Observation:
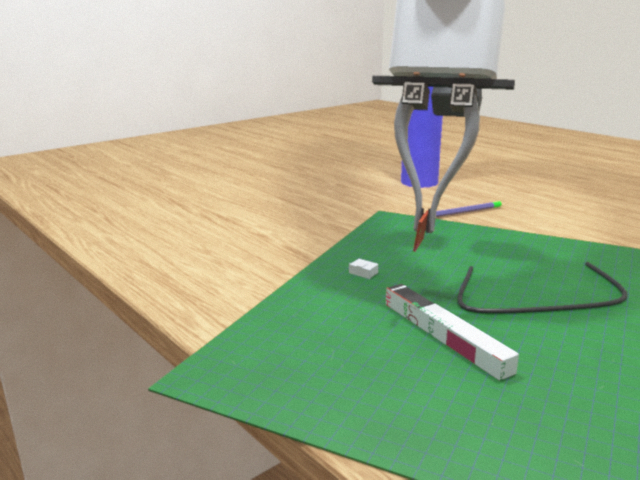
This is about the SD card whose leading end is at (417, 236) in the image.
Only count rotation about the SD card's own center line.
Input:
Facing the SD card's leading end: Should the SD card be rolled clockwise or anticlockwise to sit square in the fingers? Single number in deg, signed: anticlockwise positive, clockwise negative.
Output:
8
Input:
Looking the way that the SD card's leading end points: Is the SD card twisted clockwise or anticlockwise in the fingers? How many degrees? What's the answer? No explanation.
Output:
8° anticlockwise
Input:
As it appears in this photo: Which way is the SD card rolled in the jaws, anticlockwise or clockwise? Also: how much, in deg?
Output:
8° clockwise
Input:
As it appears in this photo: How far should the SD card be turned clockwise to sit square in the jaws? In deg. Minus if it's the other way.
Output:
-8
